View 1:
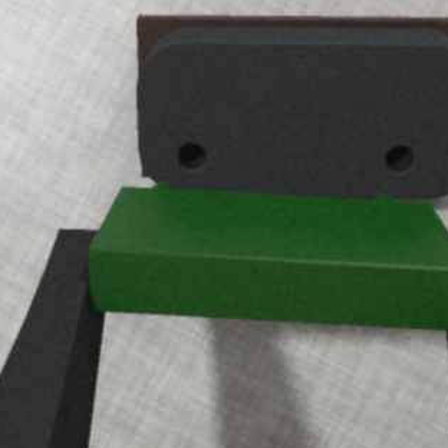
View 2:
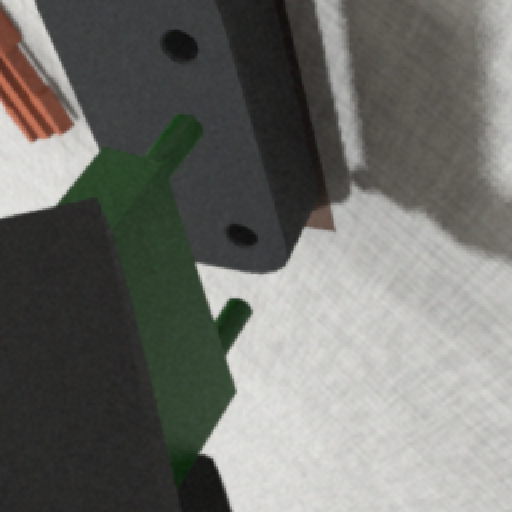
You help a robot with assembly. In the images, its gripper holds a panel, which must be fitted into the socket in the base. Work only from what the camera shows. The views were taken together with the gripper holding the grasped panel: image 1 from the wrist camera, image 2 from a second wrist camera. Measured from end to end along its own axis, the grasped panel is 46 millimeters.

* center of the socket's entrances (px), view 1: (295, 158)
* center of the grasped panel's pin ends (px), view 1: (272, 199)
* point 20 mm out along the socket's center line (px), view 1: (299, 194)
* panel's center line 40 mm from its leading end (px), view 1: (278, 275)
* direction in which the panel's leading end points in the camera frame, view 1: [0.02, -0.21, 0.98]
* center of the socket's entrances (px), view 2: (213, 150)
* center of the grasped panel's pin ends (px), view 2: (218, 223)
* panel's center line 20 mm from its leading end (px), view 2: (156, 313)
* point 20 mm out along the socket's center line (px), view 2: (163, 236)
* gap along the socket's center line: 11.4 mm
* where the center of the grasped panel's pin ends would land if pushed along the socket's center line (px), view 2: (245, 175)
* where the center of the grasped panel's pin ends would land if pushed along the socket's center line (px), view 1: (271, 178)

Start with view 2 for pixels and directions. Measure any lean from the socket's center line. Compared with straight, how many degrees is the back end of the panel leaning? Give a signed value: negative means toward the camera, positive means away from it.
+3°

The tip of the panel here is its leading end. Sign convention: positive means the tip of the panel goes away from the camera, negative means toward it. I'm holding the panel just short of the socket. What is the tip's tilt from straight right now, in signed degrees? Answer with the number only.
-3

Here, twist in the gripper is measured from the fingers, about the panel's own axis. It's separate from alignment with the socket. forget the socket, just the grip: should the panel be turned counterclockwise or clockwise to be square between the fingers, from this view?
counterclockwise

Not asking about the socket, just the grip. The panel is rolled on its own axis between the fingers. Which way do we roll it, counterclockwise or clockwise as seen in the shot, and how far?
Counterclockwise, 2°

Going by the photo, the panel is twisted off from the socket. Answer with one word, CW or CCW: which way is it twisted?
CW

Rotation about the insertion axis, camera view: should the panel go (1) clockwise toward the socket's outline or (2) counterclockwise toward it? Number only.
2

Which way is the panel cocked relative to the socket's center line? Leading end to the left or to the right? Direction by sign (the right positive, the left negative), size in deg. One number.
5

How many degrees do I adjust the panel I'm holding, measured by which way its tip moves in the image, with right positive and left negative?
-5°

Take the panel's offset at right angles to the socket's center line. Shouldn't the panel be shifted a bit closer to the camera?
Yes

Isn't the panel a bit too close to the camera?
No

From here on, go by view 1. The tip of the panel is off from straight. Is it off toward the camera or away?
away

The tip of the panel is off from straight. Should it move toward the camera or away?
toward

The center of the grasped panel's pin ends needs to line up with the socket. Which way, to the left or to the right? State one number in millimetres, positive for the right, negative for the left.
5.5

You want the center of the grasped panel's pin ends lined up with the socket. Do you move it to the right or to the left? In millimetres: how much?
right, 5.5 mm

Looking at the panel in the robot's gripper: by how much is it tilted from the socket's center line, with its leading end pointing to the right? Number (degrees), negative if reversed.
-1
